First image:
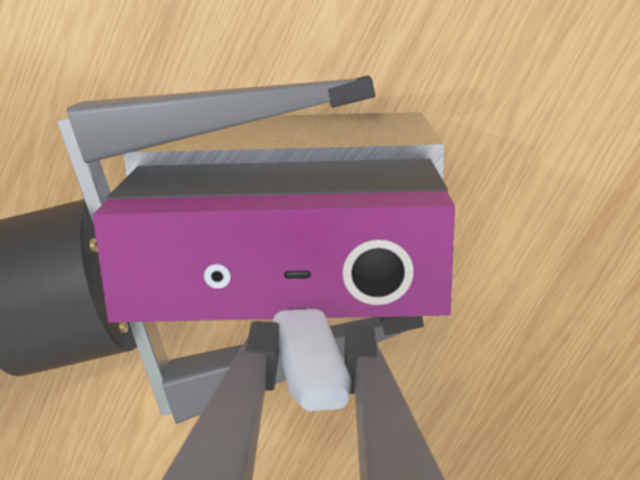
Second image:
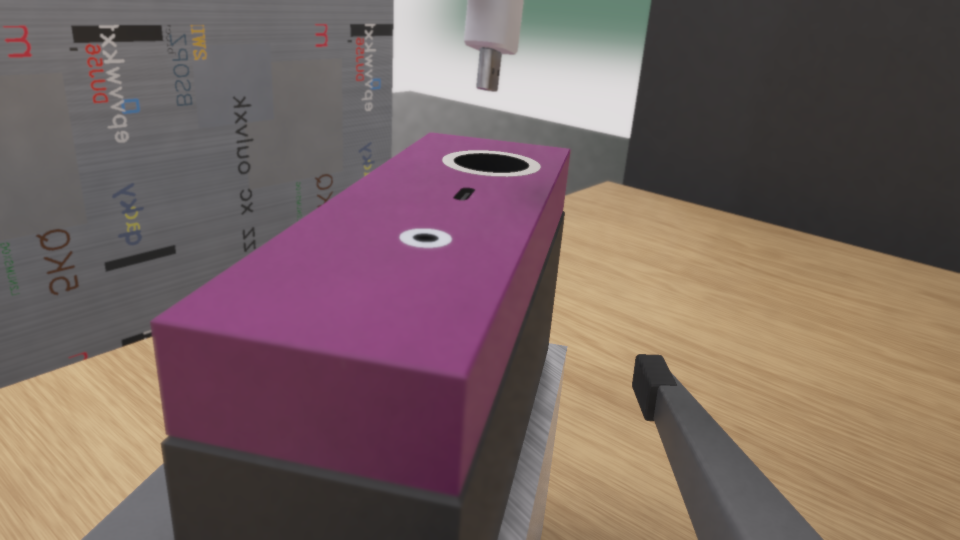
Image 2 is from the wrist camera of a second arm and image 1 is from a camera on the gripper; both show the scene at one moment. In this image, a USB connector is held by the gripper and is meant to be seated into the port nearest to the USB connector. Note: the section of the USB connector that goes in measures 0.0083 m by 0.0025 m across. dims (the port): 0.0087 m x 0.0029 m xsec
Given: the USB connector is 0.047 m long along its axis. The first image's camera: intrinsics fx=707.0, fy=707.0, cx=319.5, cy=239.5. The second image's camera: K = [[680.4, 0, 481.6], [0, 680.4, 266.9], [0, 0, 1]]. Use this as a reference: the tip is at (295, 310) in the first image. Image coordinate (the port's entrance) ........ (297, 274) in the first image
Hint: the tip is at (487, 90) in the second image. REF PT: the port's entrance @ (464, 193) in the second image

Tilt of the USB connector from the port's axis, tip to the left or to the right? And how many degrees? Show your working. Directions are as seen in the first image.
Tip at (295, 310)
30 mm back along its center line: (312, 361)
If it were straight, that would be at (290, 363)
The difference has a component of 21.5 px to the right
At about 3.98 px/mm, that's 21.5 / 3.98 = 5.4 mm
Its tail end leans asin(5.4 / 30) = 10° that way, so its tip points to the left
=> left, 10°
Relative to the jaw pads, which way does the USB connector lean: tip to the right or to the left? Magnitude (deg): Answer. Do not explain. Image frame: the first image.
left, 10°
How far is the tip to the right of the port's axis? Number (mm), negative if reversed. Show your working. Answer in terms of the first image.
Tip at (295, 310), port at (297, 274)
Gap along the axis ≈ 19.6 mm
Pushed straight in, it lands at (298, 283)
Its miss has a component of 1.5 px to the right
Scale that way ≈ 3.16 px/mm
Offset = 1.5 / 3.16 = 0.5 mm
=> +0.5
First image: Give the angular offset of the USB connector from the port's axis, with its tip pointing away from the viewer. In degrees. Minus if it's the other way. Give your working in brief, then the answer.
Tip at (295, 310)
30 mm back along its center line: (312, 361)
If it were straight, that would be at (290, 363)
The difference has a component of 2.4 px toward the viewer
At about 3.49 px/mm, that's 2.4 / 3.49 = 0.7 mm
Its tail end leans asin(0.7 / 30) = 1° that way, so its tip points away from the viewer
=> +1
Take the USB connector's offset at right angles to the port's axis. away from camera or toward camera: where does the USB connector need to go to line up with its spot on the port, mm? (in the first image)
toward camera, 2.9 mm
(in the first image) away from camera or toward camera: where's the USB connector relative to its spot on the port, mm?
away from camera, 2.9 mm
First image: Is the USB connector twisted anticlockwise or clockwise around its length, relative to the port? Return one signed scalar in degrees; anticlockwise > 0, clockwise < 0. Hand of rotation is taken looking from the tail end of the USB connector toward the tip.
-4
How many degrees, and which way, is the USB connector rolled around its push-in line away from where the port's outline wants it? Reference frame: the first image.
4° clockwise.
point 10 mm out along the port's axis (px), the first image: (296, 287)
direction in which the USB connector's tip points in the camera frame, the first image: [-0.17, -0.34, 0.93]
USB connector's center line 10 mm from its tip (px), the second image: (493, 32)
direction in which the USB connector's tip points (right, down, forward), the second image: [-0.11, 0.97, 0.22]
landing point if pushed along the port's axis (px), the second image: (479, 195)
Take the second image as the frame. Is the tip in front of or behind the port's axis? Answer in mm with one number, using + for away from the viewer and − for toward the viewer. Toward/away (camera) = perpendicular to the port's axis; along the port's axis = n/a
-0.5
